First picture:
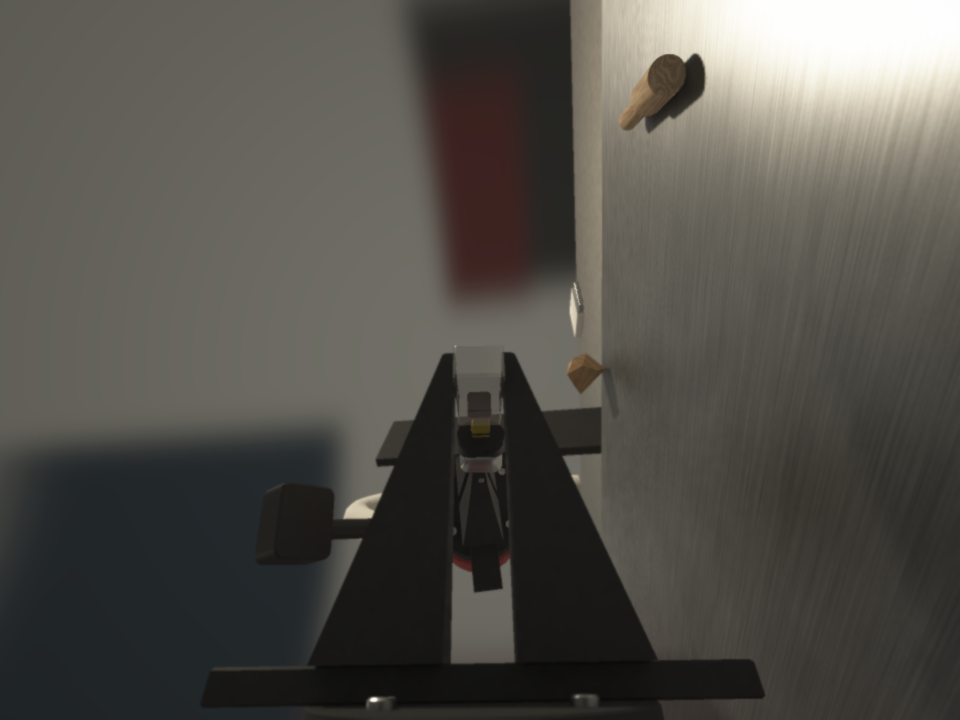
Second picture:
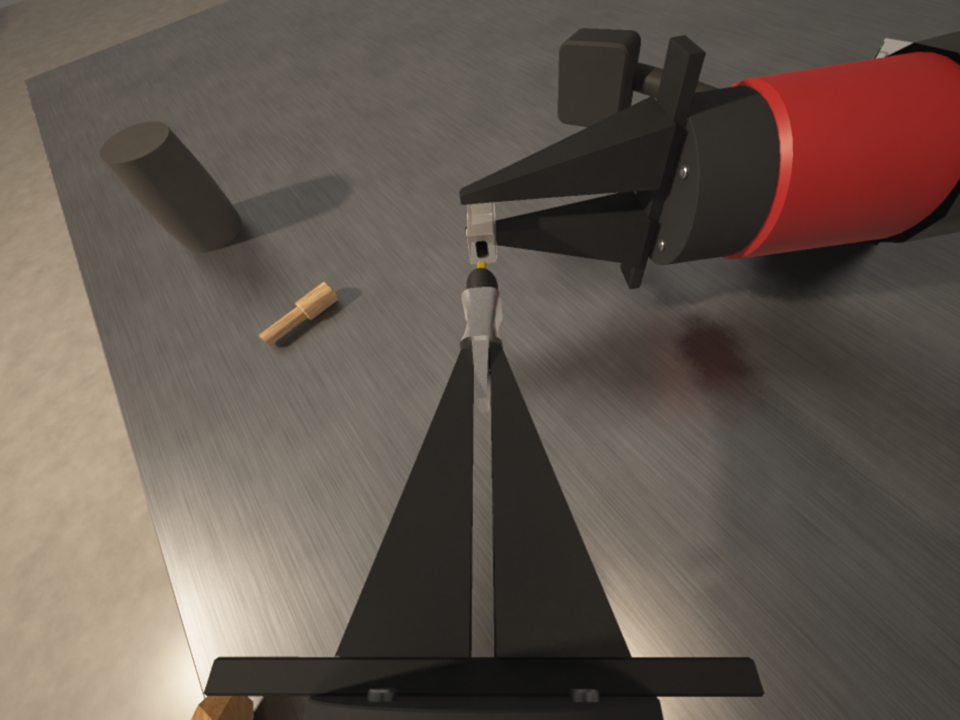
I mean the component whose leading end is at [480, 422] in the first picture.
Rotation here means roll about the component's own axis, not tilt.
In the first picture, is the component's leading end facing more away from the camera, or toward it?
toward
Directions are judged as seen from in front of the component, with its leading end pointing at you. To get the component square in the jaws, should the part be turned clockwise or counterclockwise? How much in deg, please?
counterclockwise, 6°
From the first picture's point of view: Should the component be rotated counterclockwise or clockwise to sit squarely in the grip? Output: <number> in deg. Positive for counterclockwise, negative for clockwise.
6
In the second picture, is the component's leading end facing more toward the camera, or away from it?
away
